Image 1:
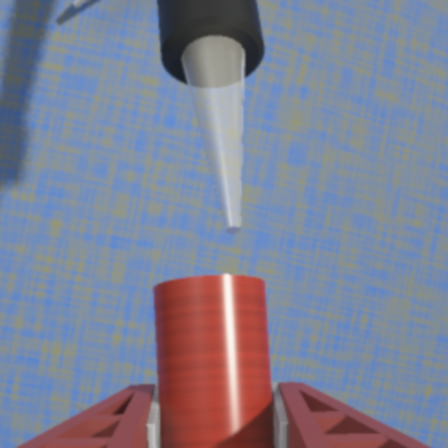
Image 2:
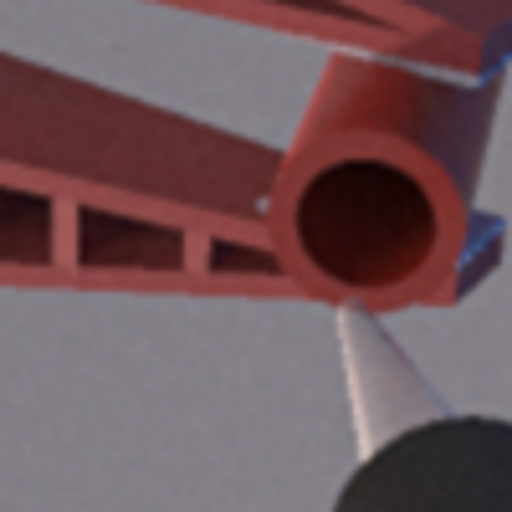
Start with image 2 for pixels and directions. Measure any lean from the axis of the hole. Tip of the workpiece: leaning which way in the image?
Left

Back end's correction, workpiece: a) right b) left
b

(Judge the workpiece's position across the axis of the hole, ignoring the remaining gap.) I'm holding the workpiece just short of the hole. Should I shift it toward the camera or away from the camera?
I should shift it toward the camera.
